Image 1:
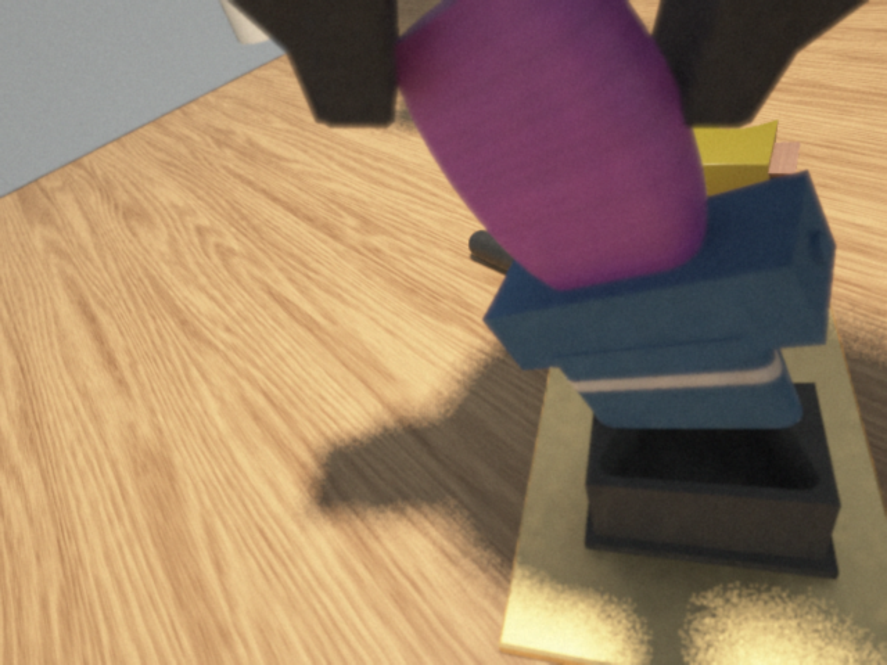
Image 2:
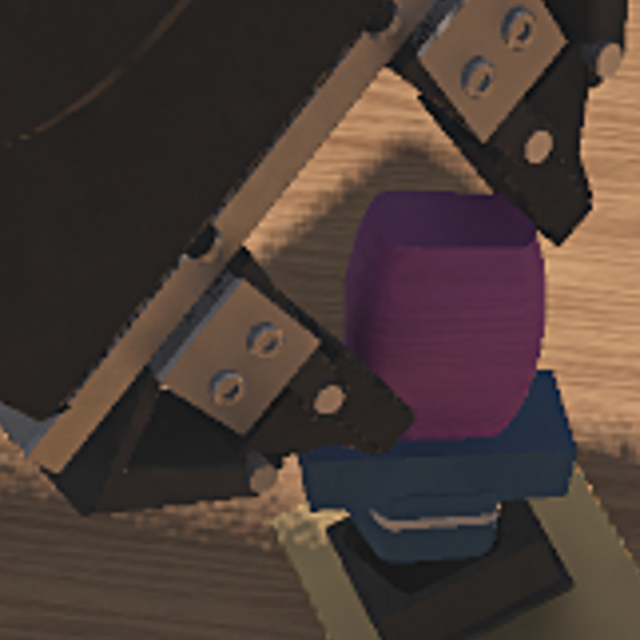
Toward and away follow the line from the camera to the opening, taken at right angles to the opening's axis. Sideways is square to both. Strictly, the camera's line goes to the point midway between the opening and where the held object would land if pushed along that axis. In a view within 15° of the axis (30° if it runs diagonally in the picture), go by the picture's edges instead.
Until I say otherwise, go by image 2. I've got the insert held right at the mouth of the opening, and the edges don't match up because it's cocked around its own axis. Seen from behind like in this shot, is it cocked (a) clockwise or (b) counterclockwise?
a
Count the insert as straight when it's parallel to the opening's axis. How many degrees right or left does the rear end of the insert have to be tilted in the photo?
21° left.
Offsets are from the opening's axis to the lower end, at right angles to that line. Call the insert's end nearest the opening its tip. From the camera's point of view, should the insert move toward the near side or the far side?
Toward the far side.
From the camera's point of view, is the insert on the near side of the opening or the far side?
The near side.
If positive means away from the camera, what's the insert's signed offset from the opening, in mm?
-3.1 mm
